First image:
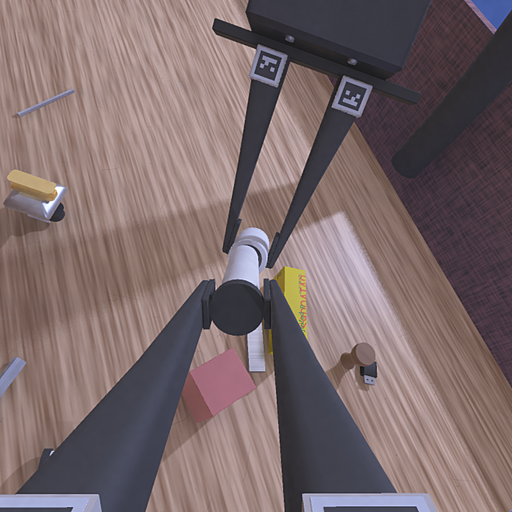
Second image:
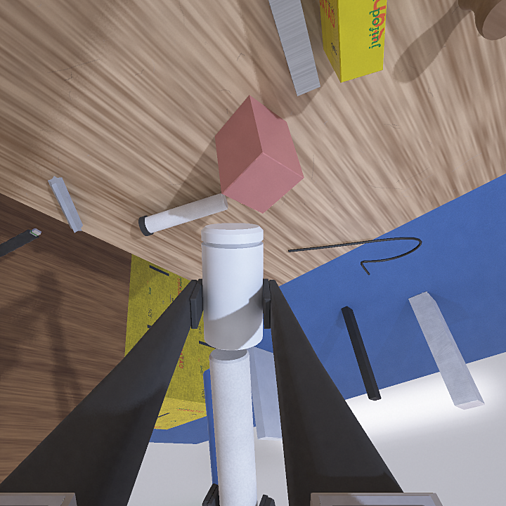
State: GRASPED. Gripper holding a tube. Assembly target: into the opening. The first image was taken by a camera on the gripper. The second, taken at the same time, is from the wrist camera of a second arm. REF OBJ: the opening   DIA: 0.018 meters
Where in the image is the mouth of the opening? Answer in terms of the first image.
[247, 258]
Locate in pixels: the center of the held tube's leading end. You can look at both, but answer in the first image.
[244, 258]
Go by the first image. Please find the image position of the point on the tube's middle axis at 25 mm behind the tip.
[242, 268]
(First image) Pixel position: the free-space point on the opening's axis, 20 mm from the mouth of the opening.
[244, 267]
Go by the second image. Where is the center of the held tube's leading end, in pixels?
[229, 352]
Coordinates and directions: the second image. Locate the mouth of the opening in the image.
[233, 337]
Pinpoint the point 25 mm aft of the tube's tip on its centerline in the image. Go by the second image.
[232, 407]
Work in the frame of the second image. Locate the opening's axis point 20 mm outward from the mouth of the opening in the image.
[234, 380]
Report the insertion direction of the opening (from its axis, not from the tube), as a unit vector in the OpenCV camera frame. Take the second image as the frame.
[0.00, -0.98, -0.20]
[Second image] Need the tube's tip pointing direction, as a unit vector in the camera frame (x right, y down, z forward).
[-0.05, -0.99, -0.15]
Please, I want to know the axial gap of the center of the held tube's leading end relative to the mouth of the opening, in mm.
6.3
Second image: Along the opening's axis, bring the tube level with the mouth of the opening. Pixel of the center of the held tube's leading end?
[228, 338]
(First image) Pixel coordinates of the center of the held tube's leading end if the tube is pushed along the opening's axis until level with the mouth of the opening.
[245, 256]
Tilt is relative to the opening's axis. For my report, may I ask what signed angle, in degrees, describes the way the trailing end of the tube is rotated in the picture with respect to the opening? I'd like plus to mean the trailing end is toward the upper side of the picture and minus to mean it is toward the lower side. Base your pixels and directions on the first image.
+2°
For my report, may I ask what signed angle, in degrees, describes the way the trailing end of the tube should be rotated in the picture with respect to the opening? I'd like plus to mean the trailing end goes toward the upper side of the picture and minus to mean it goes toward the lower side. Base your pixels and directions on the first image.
-2°
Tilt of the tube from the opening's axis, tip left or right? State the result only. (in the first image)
left
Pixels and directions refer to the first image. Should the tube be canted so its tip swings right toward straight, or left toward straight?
Right
